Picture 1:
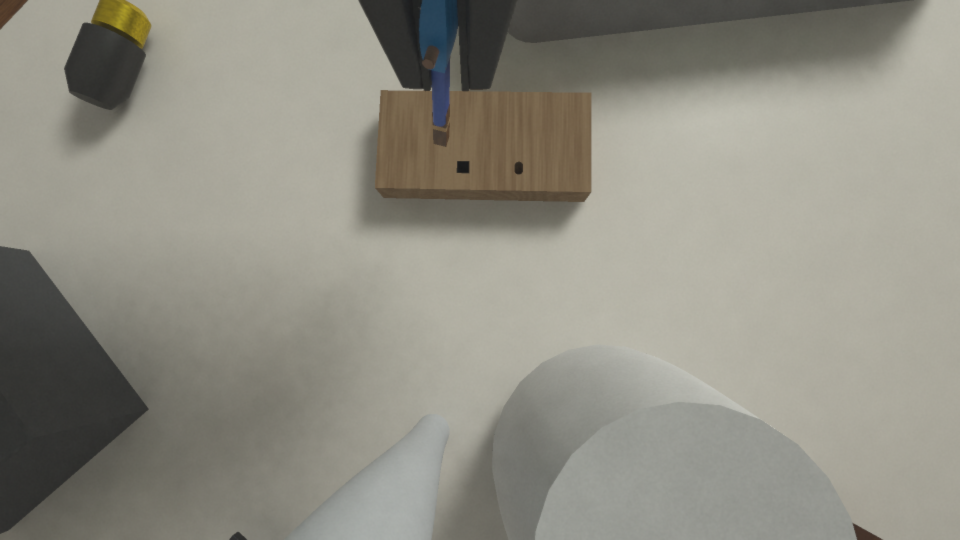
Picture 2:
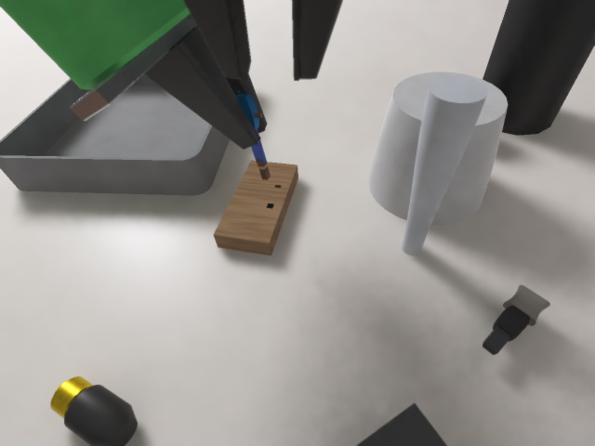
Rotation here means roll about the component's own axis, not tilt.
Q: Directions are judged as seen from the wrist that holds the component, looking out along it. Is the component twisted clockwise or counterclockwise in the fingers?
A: clockwise
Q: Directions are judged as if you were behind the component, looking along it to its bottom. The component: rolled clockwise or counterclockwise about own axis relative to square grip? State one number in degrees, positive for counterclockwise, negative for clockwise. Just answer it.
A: -11.6
